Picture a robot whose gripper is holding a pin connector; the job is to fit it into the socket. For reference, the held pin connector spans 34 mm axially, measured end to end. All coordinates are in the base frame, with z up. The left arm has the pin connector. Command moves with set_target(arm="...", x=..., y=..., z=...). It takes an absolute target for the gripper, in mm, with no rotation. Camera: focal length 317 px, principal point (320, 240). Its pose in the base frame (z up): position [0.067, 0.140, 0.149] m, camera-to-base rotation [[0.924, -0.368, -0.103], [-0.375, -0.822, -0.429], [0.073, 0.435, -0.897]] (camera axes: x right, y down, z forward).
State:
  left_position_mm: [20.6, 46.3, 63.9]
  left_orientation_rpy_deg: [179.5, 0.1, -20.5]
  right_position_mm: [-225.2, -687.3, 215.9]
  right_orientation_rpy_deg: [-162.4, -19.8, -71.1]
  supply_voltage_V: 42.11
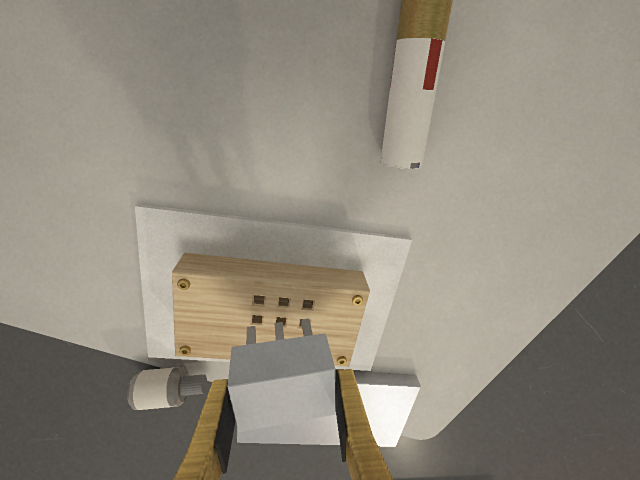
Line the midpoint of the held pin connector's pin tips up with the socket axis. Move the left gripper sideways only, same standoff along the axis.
set_target(arm="left", x=21.5, y=46.9, z=63.9)
